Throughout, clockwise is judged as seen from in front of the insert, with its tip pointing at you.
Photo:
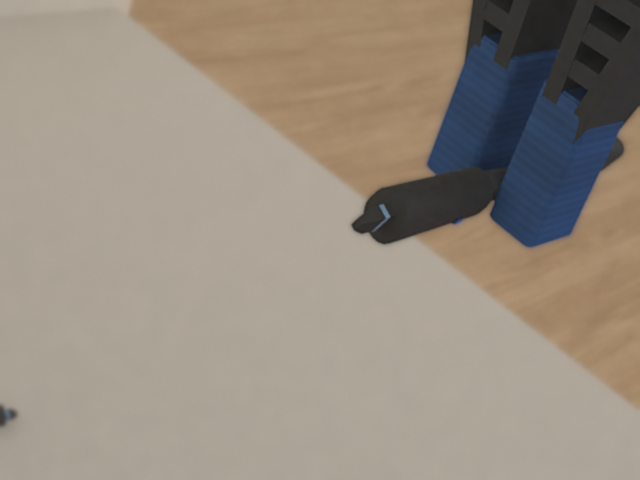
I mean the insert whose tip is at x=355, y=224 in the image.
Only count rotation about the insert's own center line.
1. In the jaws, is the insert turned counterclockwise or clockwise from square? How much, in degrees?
Clockwise, 25 deg

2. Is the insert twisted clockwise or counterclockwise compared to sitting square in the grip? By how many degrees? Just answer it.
Clockwise, 25 deg
